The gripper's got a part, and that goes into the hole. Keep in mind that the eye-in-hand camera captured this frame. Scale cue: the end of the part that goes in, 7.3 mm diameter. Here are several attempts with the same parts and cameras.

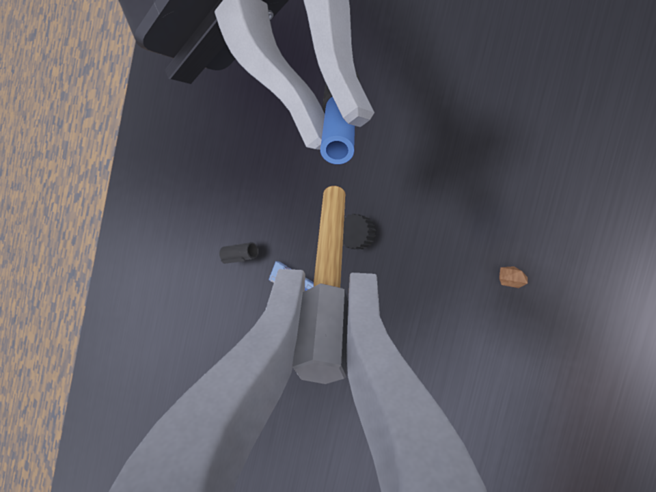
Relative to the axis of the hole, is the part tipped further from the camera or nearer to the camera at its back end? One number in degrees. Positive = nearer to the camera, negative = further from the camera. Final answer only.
0

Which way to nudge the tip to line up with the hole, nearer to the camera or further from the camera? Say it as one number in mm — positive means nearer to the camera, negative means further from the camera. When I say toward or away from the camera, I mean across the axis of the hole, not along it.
3.5

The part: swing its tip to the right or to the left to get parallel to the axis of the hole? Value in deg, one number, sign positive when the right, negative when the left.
0

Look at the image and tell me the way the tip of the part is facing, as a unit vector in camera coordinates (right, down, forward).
[0.06, -0.75, 0.65]

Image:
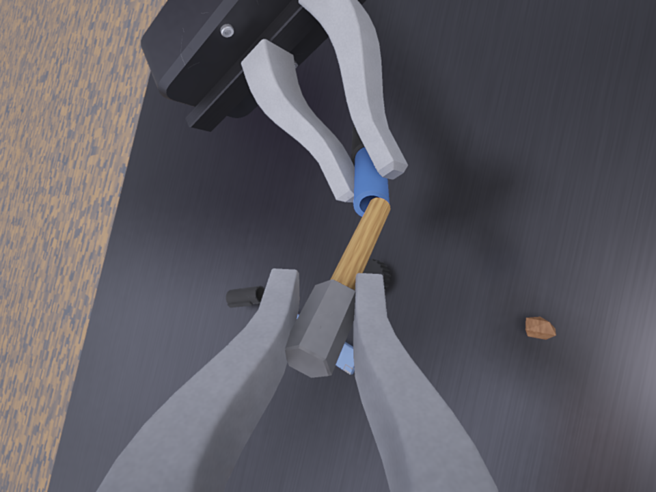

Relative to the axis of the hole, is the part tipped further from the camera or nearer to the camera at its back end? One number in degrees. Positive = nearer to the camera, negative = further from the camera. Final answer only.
2

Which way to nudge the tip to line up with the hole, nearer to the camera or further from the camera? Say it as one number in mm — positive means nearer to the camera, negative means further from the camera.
-0.4

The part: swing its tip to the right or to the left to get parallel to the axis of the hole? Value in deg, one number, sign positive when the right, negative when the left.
-18

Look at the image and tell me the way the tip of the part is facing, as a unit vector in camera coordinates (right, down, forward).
[0.36, -0.65, 0.67]

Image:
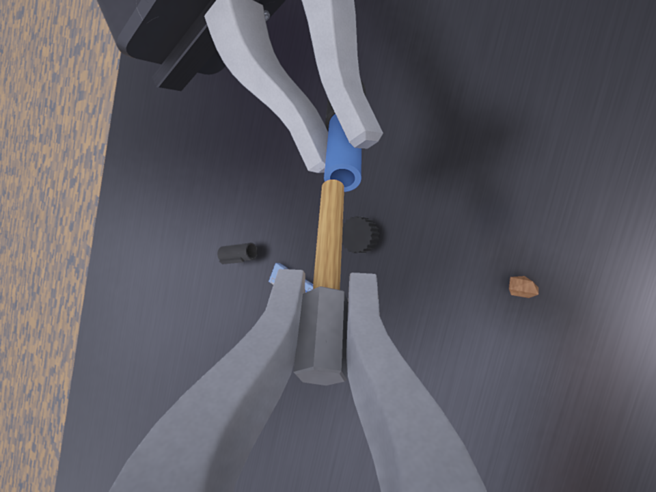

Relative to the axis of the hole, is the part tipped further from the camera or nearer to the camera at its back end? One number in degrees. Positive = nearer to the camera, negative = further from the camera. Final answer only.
-2

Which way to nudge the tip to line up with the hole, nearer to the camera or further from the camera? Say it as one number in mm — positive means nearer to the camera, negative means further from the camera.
2.2

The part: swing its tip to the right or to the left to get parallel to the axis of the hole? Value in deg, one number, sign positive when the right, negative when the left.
0

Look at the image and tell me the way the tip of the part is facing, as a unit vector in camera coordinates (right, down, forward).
[0.05, -0.81, 0.59]

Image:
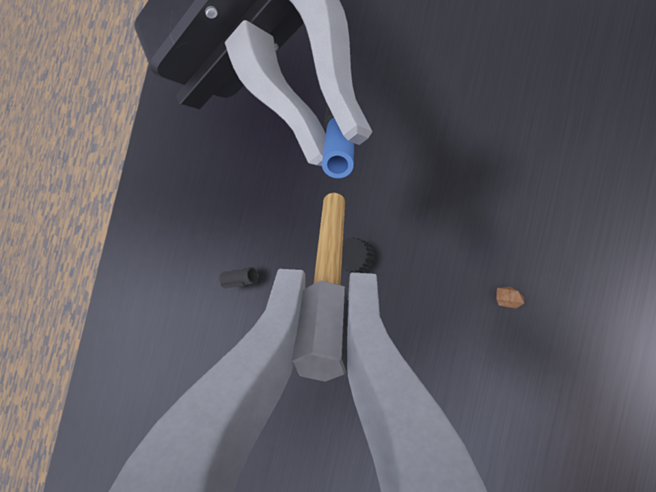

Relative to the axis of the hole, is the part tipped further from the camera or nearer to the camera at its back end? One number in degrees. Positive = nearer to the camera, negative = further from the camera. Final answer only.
0

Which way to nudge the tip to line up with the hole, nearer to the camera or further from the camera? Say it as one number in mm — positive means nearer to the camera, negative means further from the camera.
0.0

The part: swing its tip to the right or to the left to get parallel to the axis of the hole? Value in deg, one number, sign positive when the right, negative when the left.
0

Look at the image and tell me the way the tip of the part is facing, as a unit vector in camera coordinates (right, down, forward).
[0.06, -0.69, 0.72]

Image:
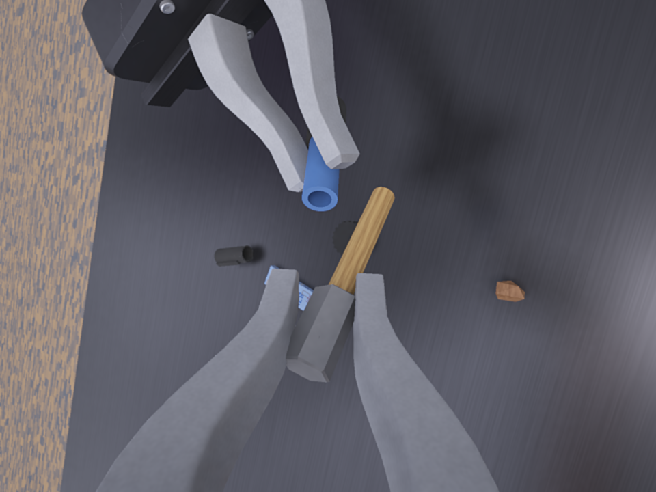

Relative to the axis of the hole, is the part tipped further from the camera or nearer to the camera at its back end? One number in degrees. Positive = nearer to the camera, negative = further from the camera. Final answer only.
0

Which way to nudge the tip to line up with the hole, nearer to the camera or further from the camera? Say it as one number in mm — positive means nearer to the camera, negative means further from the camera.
-4.9

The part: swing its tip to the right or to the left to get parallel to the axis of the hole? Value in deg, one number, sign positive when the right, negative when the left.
-19

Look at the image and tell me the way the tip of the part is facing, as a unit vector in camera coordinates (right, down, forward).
[0.38, -0.74, 0.56]

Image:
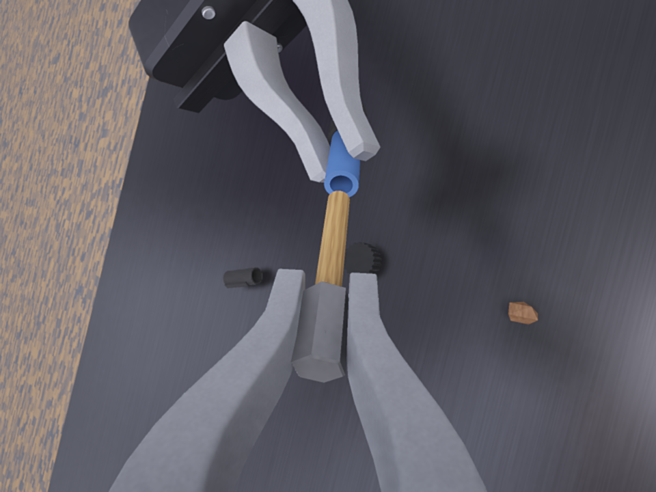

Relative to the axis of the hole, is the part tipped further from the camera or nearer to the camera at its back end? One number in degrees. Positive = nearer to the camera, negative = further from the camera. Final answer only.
0

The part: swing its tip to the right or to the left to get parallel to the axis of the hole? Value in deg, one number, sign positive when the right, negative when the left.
0

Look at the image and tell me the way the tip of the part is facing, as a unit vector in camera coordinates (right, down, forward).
[0.09, -0.71, 0.70]

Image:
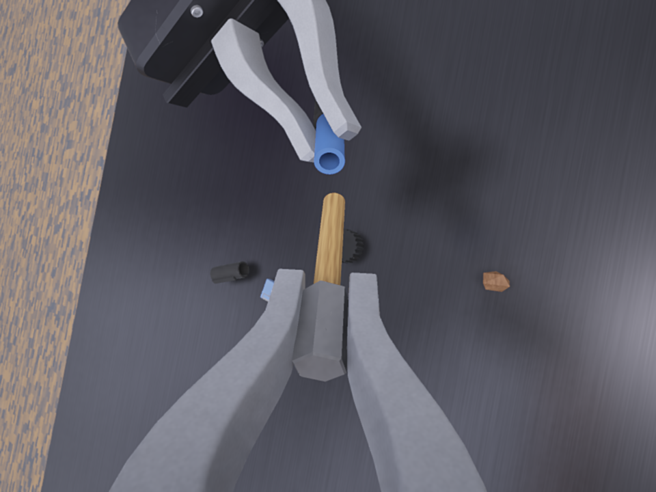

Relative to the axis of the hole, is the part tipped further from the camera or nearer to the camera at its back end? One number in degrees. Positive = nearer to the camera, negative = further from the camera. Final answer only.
2

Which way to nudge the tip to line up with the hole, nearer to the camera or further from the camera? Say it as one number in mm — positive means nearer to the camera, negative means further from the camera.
-2.1

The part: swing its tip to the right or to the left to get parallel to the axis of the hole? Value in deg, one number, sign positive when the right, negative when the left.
-3

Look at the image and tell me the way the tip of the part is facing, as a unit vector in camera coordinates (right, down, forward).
[0.06, -0.69, 0.72]

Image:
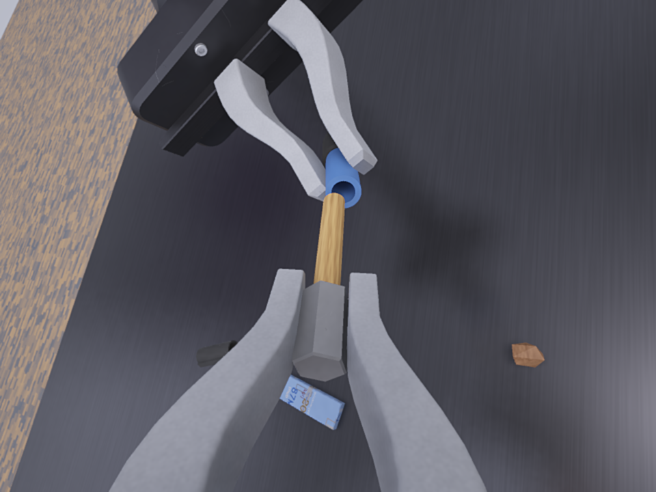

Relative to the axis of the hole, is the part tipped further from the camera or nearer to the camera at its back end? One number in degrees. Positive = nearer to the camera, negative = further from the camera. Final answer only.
-12

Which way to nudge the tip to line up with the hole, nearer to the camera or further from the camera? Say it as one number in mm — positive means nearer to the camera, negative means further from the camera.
2.9

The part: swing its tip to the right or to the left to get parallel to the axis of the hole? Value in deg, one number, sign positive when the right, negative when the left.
-5

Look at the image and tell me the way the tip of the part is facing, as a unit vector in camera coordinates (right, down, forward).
[0.06, -0.69, 0.72]
